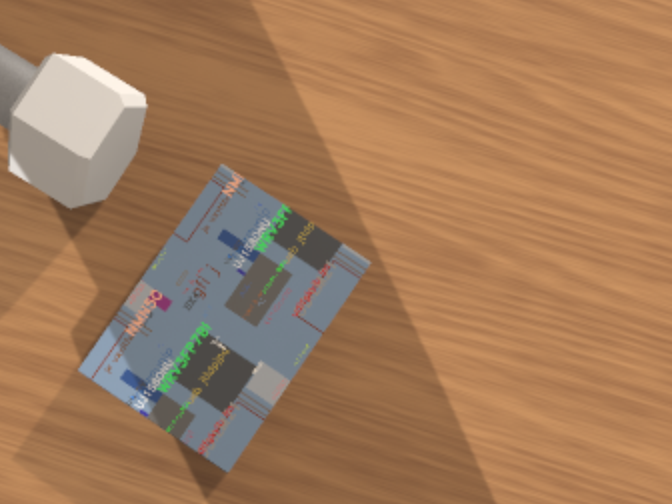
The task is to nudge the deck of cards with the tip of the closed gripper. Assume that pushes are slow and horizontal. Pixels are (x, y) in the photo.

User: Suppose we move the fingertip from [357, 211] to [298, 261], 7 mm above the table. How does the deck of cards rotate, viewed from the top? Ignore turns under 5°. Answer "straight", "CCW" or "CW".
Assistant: straight
